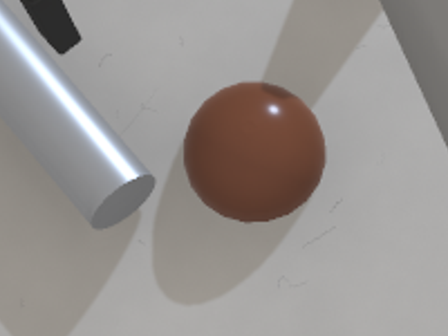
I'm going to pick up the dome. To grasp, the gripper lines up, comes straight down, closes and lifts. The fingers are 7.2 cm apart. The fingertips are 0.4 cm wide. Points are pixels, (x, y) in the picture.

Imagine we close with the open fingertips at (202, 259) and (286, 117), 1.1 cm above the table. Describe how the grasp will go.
A finger hits the dome on the way in.
